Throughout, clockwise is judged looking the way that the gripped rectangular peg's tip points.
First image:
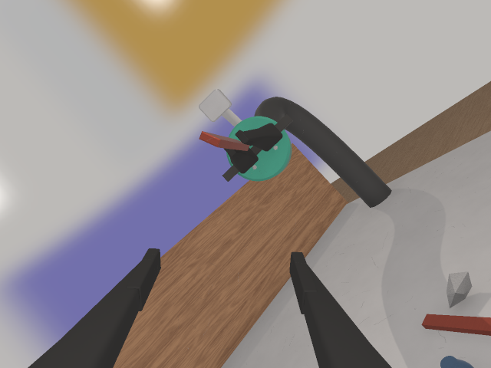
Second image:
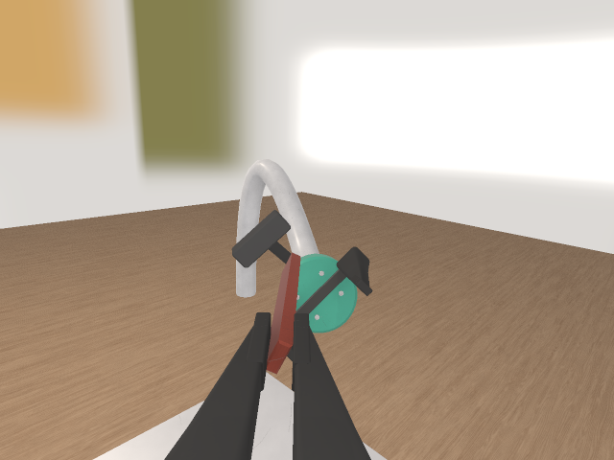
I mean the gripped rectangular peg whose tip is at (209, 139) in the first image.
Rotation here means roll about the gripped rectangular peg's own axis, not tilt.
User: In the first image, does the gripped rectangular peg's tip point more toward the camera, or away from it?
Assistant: toward
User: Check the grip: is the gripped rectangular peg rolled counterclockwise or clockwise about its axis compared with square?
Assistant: clockwise
